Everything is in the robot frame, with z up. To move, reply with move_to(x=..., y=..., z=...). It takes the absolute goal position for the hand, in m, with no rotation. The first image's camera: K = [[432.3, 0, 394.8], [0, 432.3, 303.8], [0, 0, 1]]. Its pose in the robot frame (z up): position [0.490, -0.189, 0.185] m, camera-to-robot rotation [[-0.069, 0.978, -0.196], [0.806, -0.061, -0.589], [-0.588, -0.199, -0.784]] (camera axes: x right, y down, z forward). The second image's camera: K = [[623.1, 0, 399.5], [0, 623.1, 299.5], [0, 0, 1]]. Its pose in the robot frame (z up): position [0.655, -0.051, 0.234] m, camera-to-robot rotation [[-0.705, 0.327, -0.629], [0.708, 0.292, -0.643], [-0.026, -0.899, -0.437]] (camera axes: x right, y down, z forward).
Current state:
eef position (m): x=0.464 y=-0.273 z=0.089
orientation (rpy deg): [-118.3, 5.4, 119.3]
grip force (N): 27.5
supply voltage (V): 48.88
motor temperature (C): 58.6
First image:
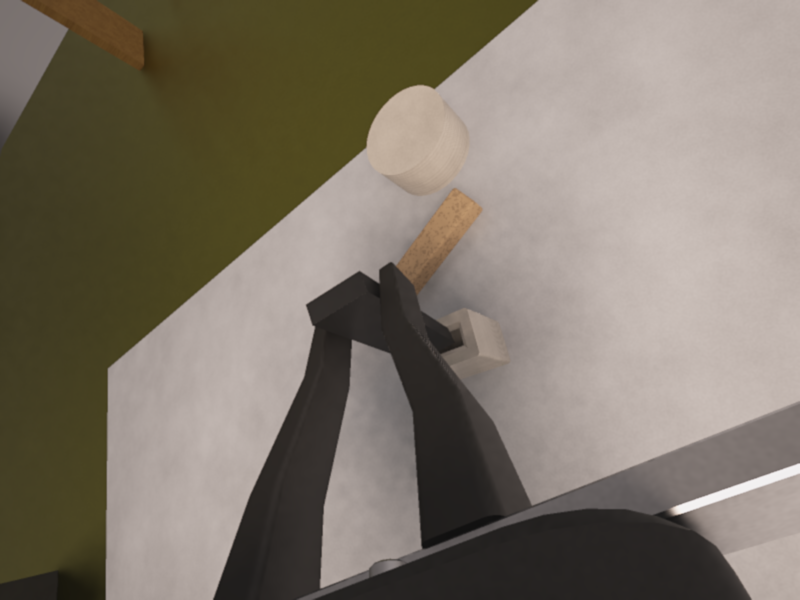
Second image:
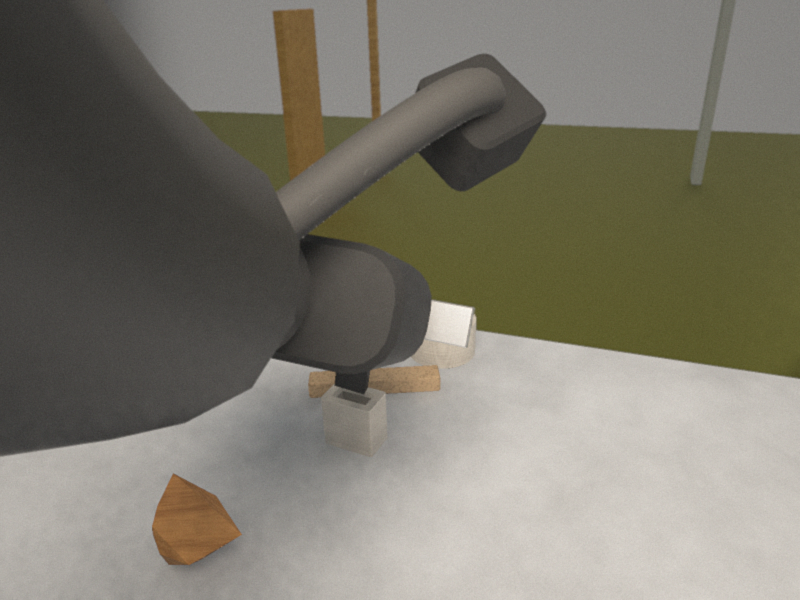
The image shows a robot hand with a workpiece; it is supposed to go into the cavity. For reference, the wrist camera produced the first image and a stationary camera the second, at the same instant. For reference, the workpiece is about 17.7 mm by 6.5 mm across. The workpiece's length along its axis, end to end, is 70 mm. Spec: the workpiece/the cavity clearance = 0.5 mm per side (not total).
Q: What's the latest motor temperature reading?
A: 58.6 C
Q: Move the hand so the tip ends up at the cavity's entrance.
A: move_to(x=0.462, y=-0.274, z=0.082)
